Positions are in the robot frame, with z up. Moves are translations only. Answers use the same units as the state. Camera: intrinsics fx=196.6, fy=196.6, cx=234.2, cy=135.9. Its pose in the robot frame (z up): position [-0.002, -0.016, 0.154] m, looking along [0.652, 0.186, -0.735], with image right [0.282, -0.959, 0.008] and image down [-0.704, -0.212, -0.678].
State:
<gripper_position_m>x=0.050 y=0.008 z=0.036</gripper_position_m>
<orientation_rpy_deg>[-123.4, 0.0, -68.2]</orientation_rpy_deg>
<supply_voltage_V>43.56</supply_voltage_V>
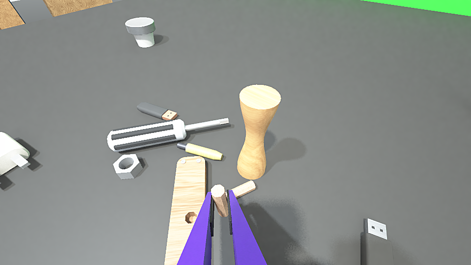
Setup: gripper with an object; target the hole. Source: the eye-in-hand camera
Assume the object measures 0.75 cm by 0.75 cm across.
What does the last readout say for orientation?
[-123.4, 0.0, -68.2]
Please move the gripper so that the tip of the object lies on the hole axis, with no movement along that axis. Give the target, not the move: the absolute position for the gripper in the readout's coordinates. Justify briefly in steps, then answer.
Now at x=0.050 y=0.008 z=0.036
Move by x=-0.007 y=0.023 z=0.000
x: 0.050 - 0.007 = 0.043
y: 0.008 + 0.023 = 0.031
z: 0.036 + 0.000 = 0.036
=> x=0.043 y=0.031 z=0.036
